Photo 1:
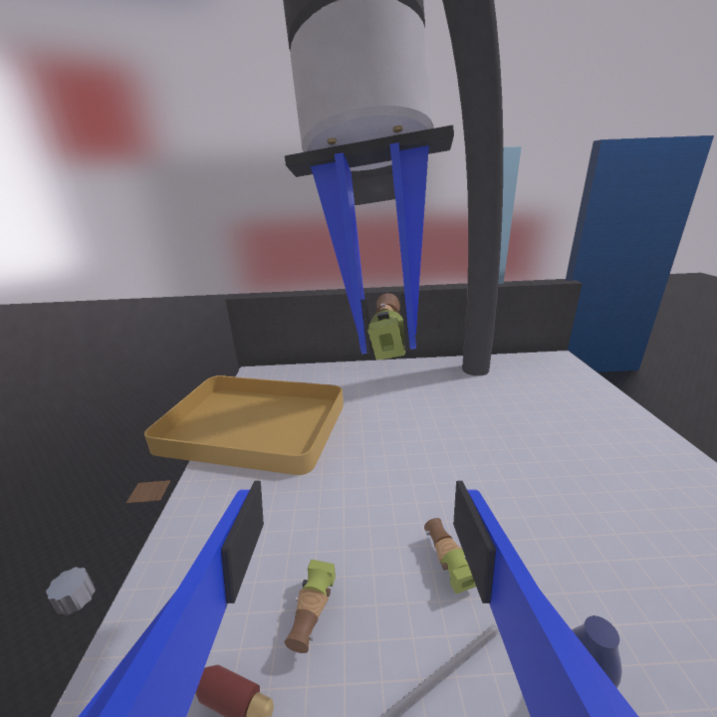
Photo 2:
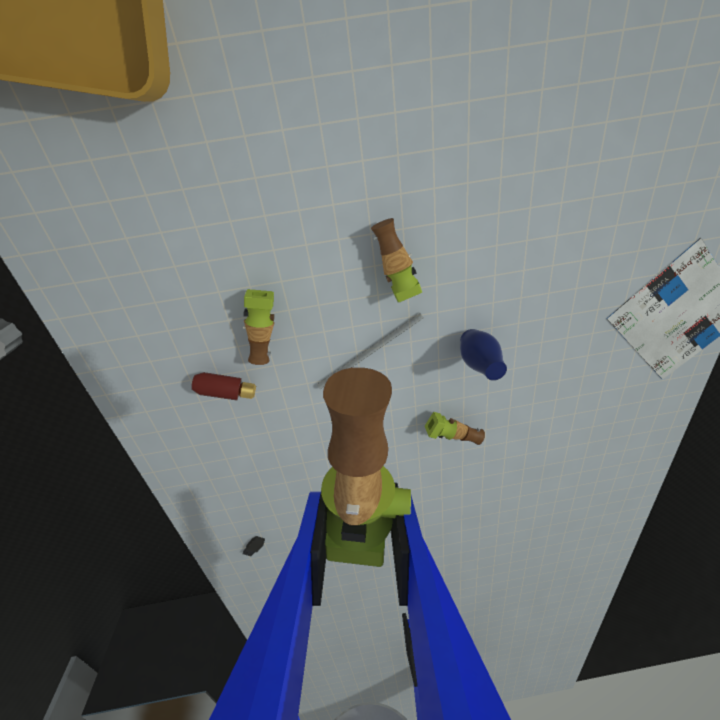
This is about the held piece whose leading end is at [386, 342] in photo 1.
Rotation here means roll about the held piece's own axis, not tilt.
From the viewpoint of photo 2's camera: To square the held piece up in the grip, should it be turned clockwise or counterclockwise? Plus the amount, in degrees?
7 degrees counterclockwise
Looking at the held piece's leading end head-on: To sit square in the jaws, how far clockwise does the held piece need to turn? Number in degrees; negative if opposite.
7
